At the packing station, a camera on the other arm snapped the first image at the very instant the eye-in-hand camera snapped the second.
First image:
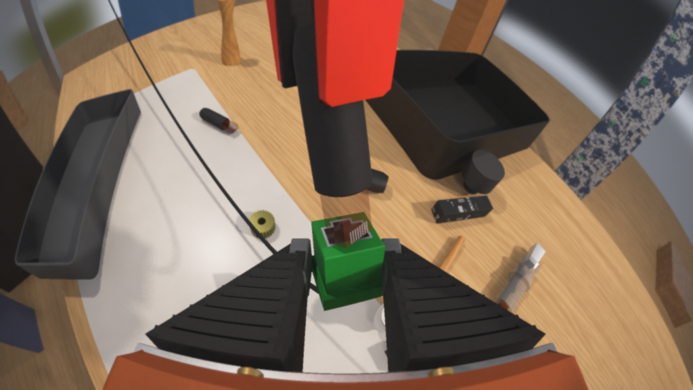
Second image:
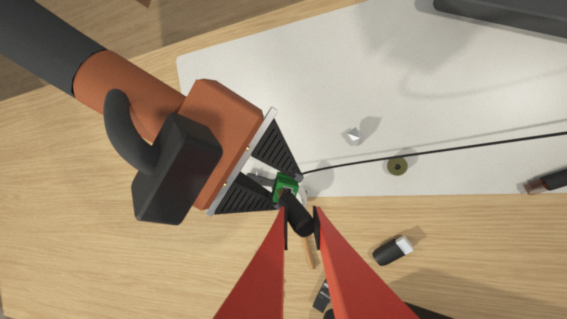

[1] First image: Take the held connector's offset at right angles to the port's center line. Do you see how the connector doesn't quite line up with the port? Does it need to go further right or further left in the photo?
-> It needs to go further left.
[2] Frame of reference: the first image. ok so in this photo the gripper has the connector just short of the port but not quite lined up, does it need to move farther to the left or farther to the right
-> farther to the left
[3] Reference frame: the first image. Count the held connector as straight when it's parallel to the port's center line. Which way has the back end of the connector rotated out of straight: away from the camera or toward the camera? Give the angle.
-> Away from the camera, 12°
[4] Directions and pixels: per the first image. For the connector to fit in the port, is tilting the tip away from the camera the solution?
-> Yes
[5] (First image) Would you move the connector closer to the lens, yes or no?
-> No
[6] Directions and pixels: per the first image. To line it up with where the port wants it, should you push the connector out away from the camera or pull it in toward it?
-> Push out
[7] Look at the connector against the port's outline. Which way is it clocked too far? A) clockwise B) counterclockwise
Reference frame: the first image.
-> B
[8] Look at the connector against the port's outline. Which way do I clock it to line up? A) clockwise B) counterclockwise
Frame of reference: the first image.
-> A
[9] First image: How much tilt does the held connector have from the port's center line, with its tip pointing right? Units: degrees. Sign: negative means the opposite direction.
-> 8
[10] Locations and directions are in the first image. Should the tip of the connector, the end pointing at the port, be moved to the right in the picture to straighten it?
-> No
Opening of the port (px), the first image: (346, 232)
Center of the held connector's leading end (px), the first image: (350, 236)
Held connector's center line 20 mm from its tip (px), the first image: (341, 168)
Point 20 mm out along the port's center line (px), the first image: (347, 173)
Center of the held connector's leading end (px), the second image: (281, 194)
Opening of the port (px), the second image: (286, 194)
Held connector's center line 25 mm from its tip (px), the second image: (290, 207)
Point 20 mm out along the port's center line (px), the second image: (286, 205)
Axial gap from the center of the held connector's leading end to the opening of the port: 1.6 mm
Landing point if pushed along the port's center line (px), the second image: (281, 193)
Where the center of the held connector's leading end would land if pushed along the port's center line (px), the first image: (350, 240)
